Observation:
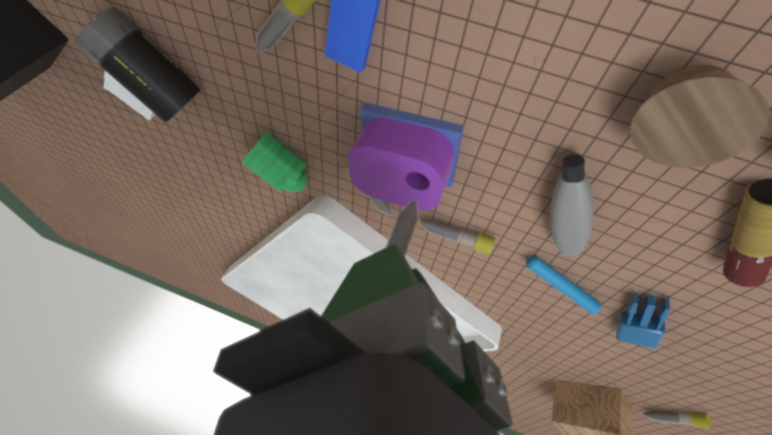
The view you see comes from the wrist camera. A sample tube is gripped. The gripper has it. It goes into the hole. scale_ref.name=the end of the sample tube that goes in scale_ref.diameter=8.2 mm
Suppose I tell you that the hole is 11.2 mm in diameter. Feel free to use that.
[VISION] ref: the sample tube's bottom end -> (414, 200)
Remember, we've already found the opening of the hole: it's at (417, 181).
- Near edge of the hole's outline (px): (420, 173)
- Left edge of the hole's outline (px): (405, 176)

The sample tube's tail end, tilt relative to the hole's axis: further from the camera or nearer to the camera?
Further
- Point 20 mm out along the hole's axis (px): (402, 215)

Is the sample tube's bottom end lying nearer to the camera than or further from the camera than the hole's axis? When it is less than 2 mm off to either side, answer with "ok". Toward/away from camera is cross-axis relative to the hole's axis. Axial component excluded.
Nearer

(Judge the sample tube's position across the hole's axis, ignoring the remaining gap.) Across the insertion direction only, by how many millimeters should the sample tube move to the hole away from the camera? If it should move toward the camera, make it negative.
+11.5 mm
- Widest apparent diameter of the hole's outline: 26 px
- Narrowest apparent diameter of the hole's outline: 17 px
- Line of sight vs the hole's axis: 50 deg
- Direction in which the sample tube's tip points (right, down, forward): [0.33, -0.79, 0.51]
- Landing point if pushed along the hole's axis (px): (429, 166)
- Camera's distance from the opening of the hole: 17.8 cm
